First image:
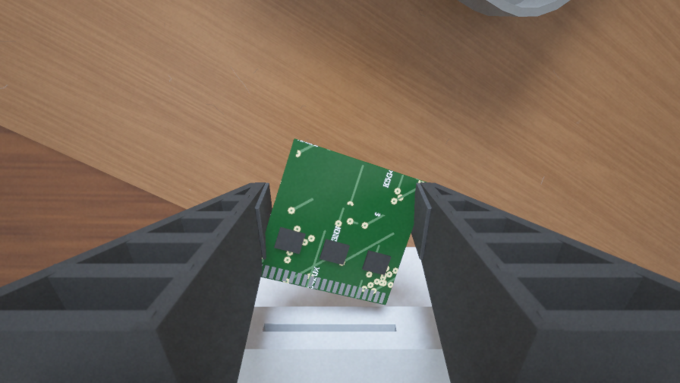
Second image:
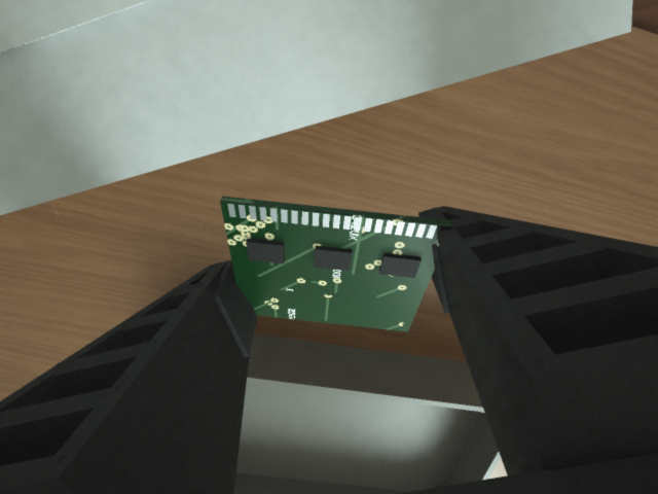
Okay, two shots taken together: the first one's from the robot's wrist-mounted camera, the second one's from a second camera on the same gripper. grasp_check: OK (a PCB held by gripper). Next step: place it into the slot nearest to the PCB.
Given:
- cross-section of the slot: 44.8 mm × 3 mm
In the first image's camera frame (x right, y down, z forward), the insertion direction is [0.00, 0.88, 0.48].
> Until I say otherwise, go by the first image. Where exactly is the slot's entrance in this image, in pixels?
(329, 327)
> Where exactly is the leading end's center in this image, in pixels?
(321, 290)
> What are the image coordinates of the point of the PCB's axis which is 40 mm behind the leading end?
(362, 167)
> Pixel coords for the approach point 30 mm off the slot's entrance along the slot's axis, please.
(328, 258)
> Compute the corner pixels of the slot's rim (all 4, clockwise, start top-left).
(264, 323), (395, 323), (396, 331), (262, 331)
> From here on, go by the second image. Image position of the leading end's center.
(336, 210)
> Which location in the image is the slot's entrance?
(295, 118)
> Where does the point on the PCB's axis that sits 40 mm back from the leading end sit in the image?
(325, 317)
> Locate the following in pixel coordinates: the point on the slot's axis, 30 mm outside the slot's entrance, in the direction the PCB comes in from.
(341, 264)
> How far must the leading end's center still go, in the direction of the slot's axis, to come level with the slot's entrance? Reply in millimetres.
18 mm
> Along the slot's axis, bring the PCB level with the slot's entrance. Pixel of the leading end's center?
(307, 115)
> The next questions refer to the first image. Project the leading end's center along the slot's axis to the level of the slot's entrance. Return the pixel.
(323, 329)
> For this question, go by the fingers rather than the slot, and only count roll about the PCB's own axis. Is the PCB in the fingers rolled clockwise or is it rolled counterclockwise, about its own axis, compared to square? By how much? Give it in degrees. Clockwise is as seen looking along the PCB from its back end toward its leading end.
counterclockwise, 12°
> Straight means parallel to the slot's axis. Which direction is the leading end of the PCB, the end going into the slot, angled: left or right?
left
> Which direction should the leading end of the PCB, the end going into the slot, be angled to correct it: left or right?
right
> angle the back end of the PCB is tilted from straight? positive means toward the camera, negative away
-23°
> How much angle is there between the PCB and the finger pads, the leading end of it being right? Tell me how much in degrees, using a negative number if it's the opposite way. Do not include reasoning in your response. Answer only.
-18
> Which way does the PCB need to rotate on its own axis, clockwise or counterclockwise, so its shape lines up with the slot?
clockwise
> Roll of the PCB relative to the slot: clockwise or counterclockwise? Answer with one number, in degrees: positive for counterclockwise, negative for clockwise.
8
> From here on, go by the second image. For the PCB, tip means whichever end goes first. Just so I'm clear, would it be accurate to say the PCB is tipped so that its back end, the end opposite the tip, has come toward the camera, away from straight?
No
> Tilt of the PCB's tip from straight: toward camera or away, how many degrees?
Toward, 25°
